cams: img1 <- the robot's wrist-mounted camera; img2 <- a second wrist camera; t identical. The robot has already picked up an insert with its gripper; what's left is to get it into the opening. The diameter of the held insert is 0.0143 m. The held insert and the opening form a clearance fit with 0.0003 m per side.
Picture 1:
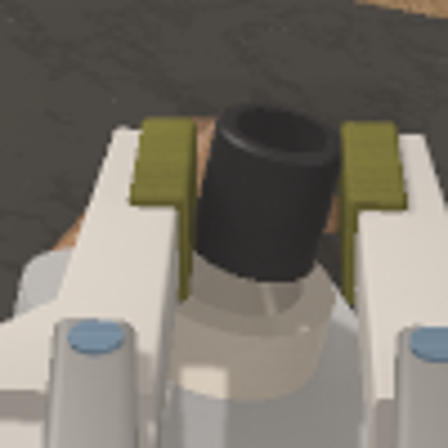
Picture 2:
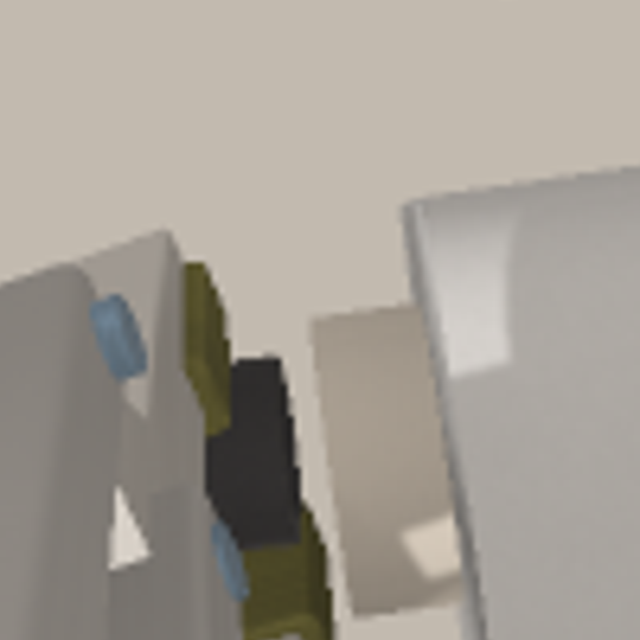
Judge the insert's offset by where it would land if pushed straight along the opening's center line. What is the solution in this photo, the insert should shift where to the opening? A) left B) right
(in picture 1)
A
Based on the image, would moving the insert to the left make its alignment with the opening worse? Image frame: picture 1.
No
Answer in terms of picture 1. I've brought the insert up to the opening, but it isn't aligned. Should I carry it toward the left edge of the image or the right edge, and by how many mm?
The left edge, 1 mm
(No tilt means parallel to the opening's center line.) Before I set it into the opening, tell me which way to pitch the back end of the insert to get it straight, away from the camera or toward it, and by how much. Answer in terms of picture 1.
Toward the camera by 3°
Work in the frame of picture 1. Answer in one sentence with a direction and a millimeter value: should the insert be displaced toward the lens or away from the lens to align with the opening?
It should be displaced 2 mm toward the lens.
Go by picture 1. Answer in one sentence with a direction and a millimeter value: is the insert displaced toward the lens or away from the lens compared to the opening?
It is displaced 2 mm away from the lens.
